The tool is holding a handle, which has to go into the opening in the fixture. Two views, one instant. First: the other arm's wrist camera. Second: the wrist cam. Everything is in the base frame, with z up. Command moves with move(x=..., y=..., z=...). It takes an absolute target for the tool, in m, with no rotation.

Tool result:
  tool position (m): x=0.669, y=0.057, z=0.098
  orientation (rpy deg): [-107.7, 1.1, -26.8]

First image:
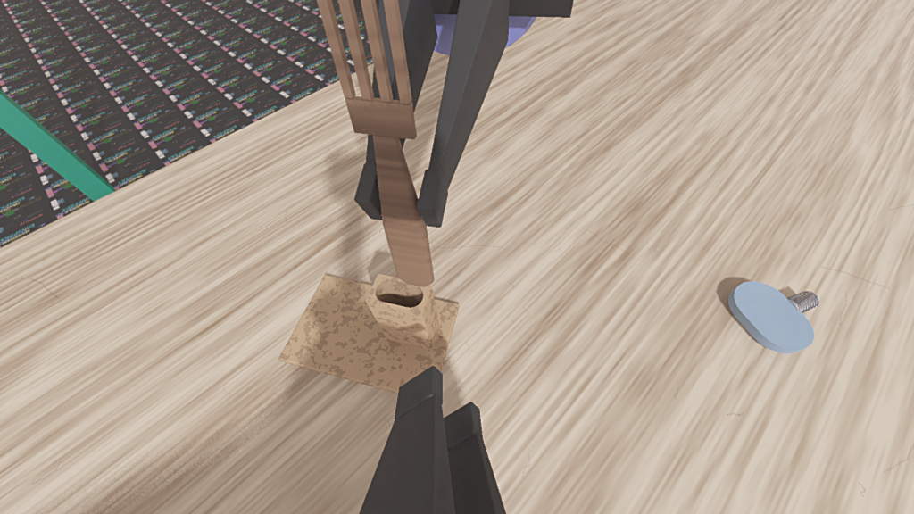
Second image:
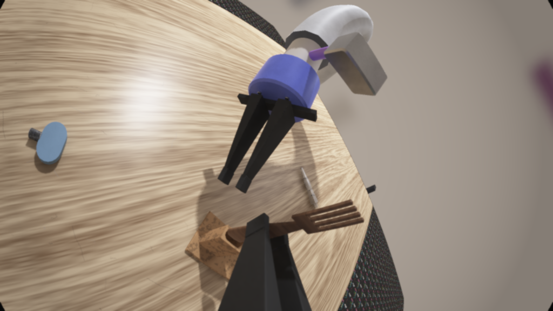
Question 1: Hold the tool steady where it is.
move(x=0.669, y=0.057, z=0.098)
